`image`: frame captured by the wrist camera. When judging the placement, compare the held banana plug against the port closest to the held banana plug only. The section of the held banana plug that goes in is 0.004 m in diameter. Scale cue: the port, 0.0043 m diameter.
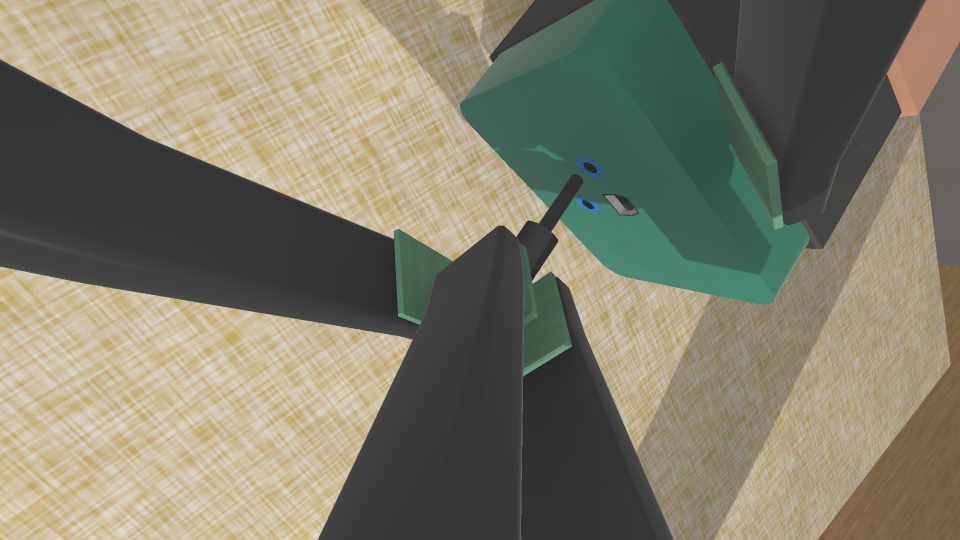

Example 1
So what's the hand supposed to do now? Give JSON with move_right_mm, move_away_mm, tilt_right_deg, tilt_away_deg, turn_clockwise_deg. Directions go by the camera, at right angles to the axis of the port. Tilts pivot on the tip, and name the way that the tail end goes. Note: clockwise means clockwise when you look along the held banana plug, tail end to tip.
{"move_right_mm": 1.0, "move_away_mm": -1.7, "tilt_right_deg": -2, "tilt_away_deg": -2, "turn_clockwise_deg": 0}
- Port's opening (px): [590, 167]
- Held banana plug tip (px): [578, 177]
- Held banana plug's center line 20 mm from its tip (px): [538, 238]
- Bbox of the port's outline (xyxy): [583, 162, 597, 173]
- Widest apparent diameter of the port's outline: 16 px
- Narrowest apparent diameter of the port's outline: 8 px
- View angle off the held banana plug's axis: 67°
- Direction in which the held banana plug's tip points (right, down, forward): [0.56, -0.82, 0.14]
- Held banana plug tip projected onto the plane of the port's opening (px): [585, 168]
